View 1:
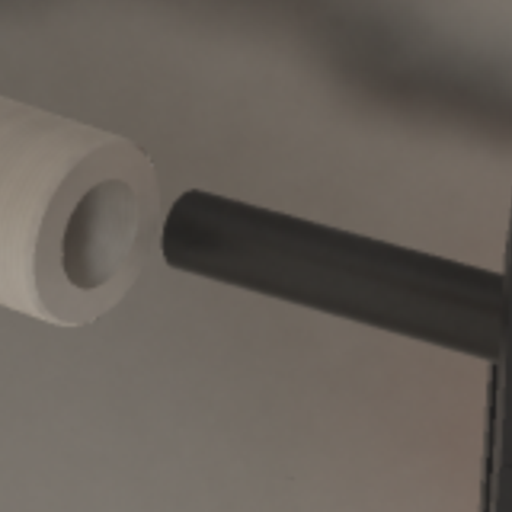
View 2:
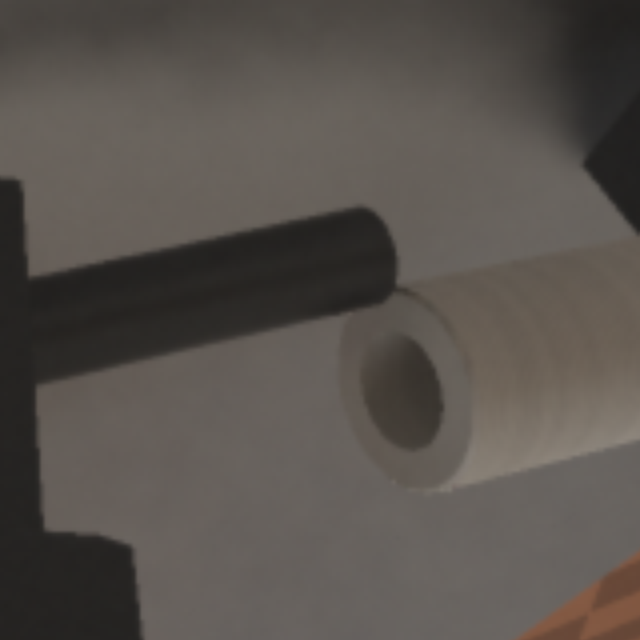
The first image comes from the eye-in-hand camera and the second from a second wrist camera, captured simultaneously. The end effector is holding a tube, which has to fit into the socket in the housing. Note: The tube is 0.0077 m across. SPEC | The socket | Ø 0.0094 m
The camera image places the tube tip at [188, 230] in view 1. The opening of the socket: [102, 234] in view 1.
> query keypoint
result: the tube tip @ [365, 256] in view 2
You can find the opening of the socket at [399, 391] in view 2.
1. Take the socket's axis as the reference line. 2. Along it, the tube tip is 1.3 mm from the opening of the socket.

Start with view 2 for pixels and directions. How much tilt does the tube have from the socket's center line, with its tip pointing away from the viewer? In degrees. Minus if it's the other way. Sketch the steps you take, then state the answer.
If it were straight, the tube would be seen about 54° from end-on
It's seen about 57° from end-on
Its rear end leans 57 - 54 = 3° away from the viewer, so its tip points toward the viewer
=> -3
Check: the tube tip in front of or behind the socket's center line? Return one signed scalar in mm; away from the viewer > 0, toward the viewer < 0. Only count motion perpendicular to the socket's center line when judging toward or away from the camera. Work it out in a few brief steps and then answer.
View 2: tip at [365, 256], socket at [399, 391]
View 1: tip at [188, 230], socket at [102, 234]
Let g be the gap along the axis, d the offset away from view 2's camera, and s the offset downward in view 2
s ≈ -10.6 mm
In view 2 it looks -0.2 mm out along the axis: 0.8 g + 0.59 d + 0.04 s = -0.2
In view 1 it looks -3.0 mm across the axis (down is positive): -0.91 d + 0.4 s = -3.0
Solving: g = 1.3 mm, d = -1.4 mm
=> -1.4
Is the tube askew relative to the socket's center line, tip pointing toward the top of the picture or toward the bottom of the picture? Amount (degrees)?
2° up
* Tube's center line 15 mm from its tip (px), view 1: [336, 272]
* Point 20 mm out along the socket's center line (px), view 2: [169, 444]
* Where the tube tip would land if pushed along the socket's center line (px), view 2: [380, 253]
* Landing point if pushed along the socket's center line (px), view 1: [175, 225]
